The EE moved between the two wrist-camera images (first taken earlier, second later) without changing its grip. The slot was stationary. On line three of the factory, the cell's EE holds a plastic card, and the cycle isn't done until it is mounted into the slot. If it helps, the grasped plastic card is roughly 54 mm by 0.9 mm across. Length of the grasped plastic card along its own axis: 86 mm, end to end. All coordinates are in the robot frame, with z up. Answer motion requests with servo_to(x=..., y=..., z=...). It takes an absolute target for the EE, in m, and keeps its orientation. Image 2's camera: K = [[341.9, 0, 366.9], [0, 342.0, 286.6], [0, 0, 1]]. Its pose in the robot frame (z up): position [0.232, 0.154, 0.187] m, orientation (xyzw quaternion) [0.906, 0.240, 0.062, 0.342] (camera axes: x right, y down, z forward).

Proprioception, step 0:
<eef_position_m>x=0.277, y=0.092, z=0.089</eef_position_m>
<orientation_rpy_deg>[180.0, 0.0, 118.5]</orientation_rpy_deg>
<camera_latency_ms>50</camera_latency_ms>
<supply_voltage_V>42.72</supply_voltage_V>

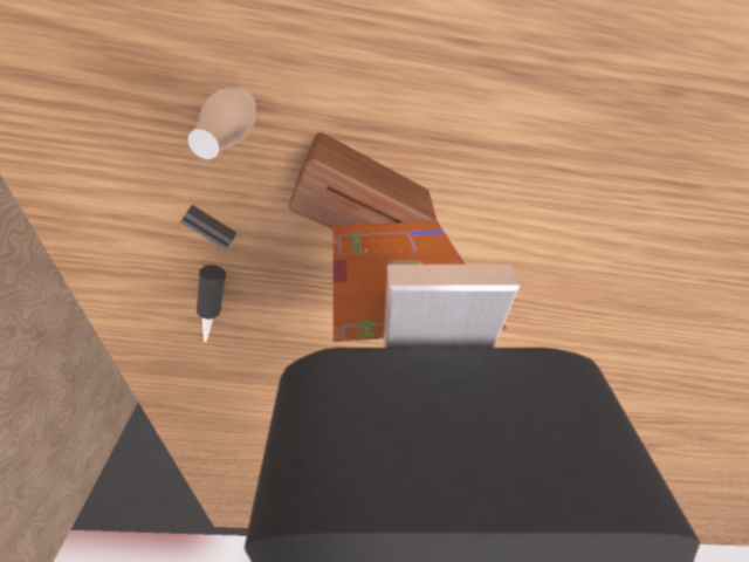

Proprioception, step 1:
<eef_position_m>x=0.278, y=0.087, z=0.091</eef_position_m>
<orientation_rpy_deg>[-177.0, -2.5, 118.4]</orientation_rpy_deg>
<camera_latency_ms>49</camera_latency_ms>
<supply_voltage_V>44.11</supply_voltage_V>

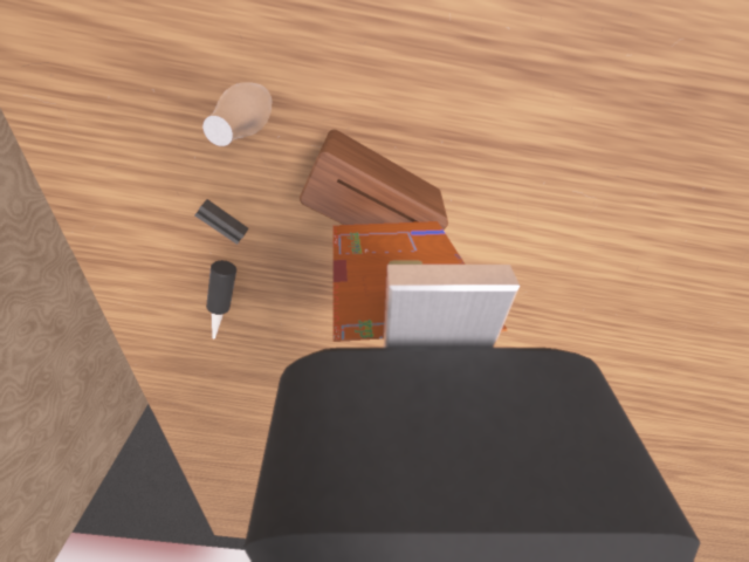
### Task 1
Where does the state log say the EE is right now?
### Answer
x=0.278, y=0.087, z=0.091

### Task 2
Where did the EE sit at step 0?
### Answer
x=0.277, y=0.092, z=0.089

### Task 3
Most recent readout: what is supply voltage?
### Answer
44.11 V
